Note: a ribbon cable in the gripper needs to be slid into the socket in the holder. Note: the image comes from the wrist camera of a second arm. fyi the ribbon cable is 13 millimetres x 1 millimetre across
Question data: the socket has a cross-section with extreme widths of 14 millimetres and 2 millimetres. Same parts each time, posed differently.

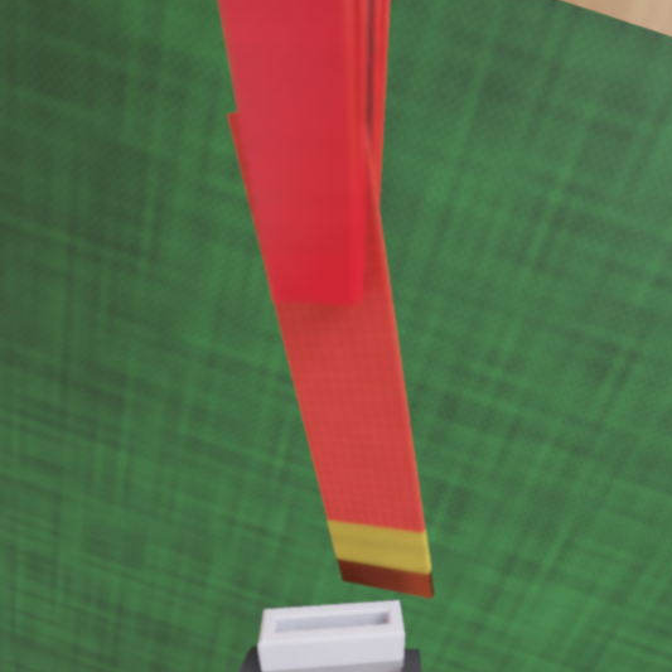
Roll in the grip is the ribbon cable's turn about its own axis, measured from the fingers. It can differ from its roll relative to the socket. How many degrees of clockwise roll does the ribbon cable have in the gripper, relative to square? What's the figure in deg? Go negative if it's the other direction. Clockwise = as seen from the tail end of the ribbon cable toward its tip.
17

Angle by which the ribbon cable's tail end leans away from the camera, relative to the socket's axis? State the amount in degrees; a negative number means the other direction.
4

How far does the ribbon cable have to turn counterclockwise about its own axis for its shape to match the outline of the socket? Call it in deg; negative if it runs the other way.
29

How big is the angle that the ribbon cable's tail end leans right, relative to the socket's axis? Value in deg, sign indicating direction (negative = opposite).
-10

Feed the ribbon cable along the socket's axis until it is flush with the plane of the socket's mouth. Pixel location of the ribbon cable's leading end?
(386, 594)

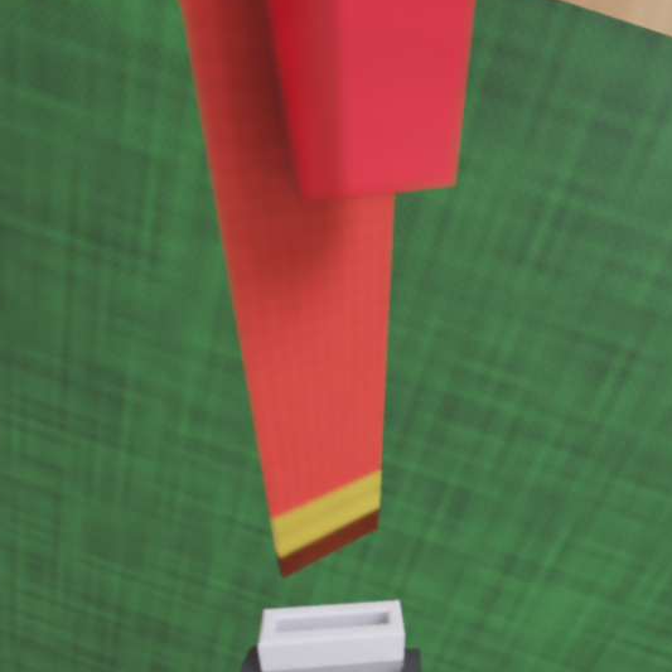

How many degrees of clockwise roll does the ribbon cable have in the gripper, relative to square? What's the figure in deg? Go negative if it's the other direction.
-1

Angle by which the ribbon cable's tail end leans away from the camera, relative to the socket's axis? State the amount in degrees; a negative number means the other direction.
-11

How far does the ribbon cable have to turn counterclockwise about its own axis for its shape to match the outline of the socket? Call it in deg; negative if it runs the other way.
-30

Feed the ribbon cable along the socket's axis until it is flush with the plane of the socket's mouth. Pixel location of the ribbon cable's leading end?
(333, 603)

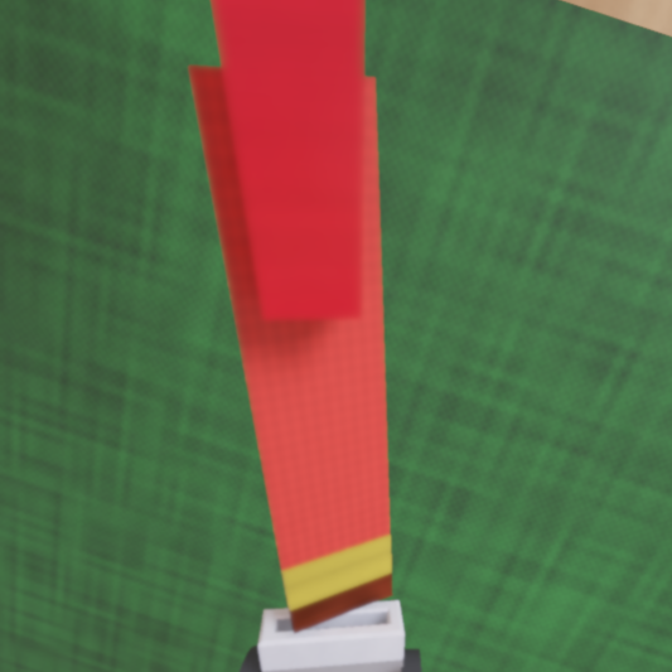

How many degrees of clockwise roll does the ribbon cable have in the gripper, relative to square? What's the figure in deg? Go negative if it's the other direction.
-20

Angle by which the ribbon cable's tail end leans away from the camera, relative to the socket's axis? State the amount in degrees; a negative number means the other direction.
0

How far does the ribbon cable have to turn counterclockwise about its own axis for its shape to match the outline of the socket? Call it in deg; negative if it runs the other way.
-20

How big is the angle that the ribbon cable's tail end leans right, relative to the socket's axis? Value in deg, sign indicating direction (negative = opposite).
-3

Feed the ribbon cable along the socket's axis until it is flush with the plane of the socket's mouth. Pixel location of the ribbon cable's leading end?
(344, 616)

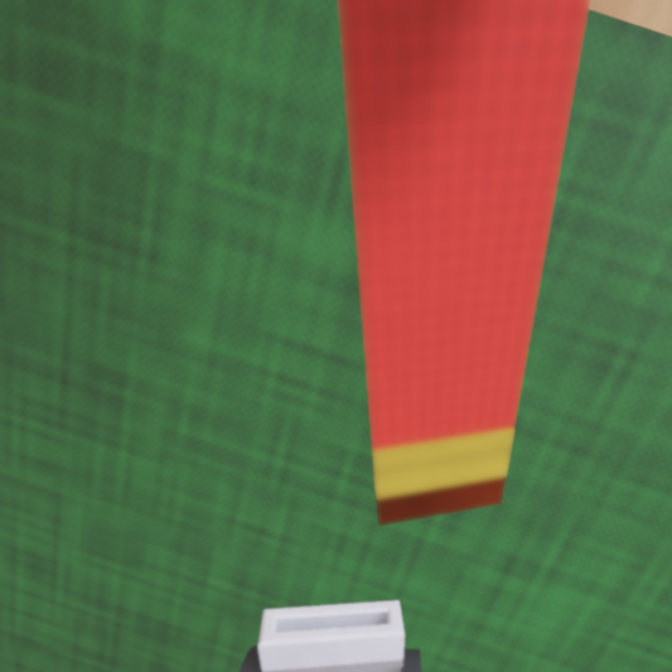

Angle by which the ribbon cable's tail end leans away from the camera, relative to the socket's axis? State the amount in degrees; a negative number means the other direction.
-11

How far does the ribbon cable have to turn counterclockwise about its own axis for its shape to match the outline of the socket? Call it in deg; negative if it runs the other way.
-5

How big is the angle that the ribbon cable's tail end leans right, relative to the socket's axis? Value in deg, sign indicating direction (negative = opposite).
-3

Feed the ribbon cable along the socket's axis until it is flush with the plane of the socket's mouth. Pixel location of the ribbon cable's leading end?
(428, 631)

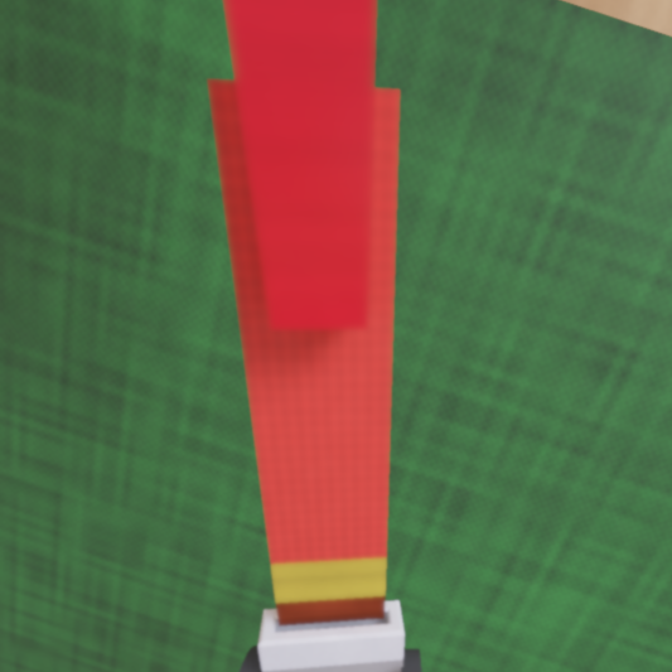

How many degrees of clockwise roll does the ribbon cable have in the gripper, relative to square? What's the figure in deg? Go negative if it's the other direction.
0

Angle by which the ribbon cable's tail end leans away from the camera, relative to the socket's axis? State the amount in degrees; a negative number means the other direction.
0

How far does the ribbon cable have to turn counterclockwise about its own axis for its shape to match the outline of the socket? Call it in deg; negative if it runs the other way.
0

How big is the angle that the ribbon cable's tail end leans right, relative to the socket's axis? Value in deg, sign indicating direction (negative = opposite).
0

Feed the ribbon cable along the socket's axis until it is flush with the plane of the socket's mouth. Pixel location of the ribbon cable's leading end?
(332, 619)

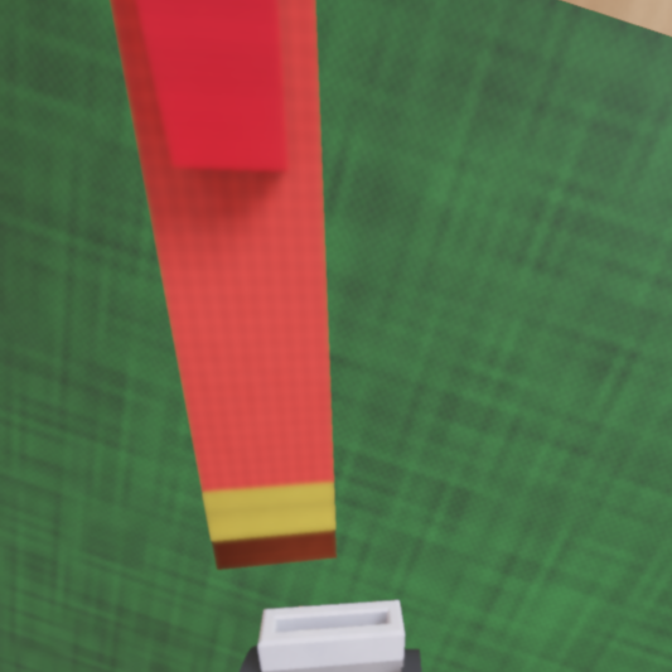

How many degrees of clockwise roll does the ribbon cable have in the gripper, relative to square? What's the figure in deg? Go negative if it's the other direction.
0

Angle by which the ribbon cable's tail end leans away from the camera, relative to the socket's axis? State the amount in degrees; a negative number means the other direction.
2

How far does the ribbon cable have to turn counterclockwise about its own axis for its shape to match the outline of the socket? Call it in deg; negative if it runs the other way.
-4

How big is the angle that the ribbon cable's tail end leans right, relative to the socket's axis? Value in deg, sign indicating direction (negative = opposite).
0

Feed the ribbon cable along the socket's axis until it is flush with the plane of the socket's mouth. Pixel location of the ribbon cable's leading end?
(285, 623)

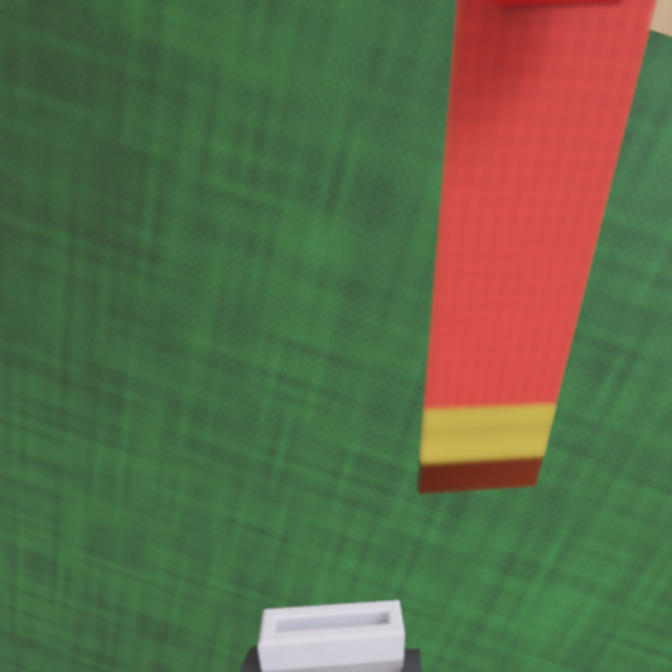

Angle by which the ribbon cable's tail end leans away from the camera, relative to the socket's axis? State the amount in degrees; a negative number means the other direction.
-4

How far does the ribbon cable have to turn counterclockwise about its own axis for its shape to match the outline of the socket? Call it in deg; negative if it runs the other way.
-2

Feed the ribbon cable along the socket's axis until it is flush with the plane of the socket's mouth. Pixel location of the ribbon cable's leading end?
(459, 613)
